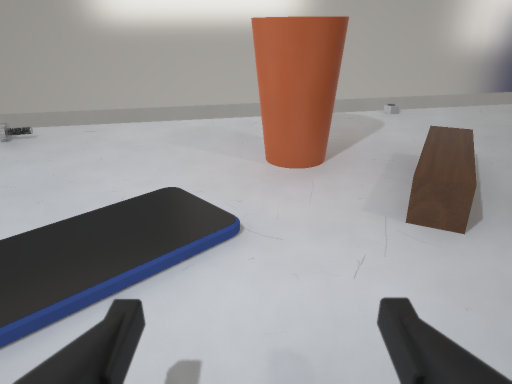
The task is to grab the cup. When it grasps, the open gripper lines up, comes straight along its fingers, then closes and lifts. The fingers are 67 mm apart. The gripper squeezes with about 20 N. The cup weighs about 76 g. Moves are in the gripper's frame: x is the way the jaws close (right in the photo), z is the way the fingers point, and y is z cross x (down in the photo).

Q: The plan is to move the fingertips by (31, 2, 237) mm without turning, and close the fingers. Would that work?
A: Yes
